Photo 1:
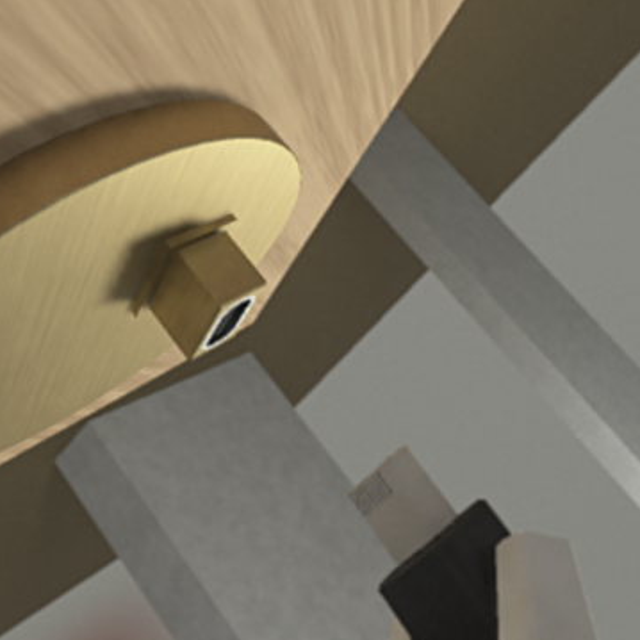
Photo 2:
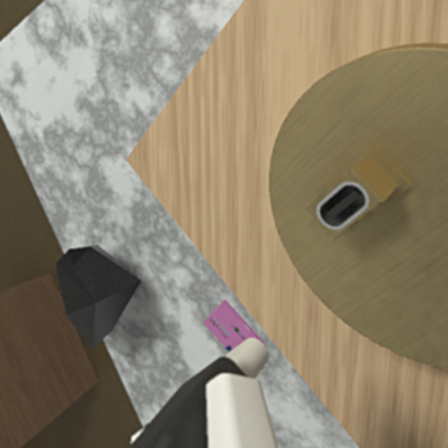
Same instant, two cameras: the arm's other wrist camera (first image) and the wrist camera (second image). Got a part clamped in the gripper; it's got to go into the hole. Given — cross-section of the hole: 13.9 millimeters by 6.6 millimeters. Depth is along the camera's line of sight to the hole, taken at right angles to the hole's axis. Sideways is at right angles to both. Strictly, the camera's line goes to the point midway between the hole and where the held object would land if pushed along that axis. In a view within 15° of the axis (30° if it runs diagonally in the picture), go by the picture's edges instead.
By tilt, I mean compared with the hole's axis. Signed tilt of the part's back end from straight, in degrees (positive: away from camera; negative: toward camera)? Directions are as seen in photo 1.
-2°
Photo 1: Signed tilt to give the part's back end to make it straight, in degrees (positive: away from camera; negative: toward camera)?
+2°
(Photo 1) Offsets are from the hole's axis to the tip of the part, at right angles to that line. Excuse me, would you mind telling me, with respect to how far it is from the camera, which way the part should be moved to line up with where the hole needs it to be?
Farther from the camera
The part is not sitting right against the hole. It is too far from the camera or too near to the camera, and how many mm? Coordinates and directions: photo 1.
Too near to the camera, by 23.1 mm.
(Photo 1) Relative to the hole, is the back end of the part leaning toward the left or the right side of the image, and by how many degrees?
Toward the left side, 3 degrees
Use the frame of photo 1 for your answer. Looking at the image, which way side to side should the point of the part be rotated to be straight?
Left
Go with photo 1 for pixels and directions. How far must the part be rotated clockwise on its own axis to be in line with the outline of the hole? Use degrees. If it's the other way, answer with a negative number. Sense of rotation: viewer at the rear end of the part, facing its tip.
0
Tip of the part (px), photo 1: (376, 469)
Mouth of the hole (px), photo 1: (228, 322)
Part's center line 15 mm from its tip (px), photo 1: (443, 562)
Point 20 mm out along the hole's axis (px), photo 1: (297, 411)
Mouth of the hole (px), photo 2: (342, 206)
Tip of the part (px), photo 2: (247, 357)
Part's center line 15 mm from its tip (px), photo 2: (211, 403)
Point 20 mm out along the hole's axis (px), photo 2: (308, 238)
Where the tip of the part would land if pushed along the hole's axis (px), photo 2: (315, 279)
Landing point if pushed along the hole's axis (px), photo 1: (223, 276)
